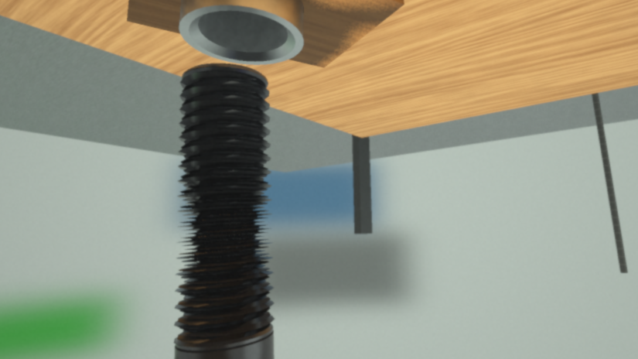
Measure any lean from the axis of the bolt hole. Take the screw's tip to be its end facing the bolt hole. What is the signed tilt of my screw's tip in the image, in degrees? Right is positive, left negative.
-2°

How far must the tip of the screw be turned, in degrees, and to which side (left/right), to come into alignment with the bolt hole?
2 degrees, right

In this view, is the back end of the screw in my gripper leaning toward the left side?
No

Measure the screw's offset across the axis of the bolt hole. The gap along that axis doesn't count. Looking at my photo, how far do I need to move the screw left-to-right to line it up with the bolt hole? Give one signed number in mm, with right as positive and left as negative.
+3.6 mm

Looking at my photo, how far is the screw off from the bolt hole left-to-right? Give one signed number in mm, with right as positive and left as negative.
-3.6 mm

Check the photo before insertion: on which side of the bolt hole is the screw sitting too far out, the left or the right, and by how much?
The left, 3.6 mm

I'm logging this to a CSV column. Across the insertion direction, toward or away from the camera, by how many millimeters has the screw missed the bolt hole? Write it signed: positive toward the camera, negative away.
-2.0

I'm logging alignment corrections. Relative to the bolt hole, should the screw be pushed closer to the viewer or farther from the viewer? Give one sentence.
It should be pushed closer to the viewer.

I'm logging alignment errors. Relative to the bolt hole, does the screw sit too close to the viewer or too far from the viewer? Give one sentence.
It sits too far from the viewer.
